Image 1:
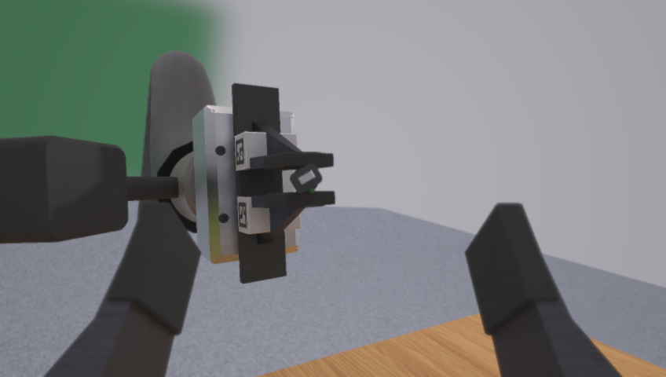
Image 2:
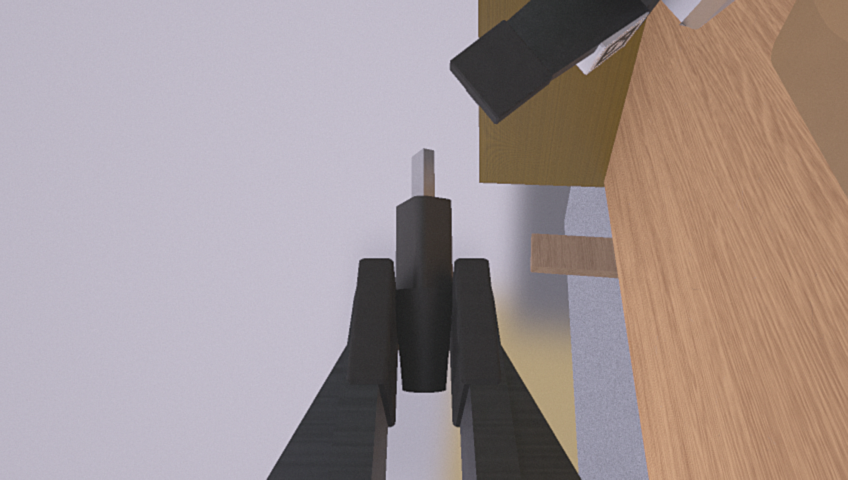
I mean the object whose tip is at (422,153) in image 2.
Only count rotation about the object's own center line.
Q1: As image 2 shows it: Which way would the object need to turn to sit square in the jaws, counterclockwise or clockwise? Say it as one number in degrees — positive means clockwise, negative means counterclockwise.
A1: -28
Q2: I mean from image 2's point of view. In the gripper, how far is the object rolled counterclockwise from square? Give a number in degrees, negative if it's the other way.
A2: -28
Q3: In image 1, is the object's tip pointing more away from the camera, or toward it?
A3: toward
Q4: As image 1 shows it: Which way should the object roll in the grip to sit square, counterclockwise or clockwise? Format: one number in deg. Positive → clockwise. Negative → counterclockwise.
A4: 28
